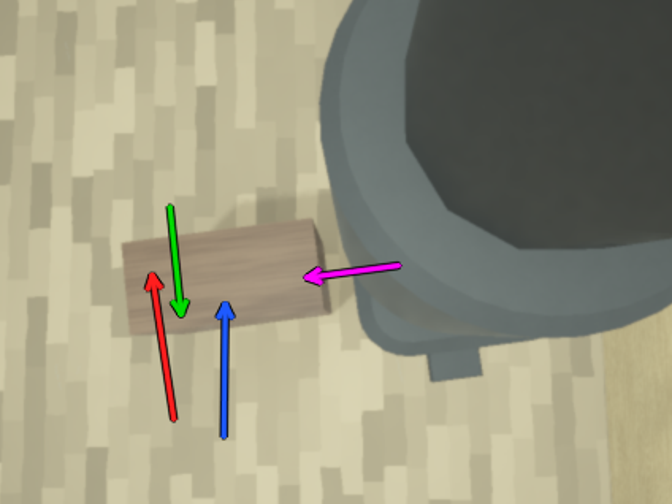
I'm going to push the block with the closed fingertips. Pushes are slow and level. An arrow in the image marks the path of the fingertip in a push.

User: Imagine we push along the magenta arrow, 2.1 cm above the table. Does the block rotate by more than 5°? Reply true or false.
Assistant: false

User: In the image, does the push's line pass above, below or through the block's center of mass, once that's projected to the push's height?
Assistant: Through it

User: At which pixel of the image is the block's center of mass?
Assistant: (240, 283)

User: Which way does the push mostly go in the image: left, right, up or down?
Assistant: left

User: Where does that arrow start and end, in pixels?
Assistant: From (398, 265) to (307, 277)
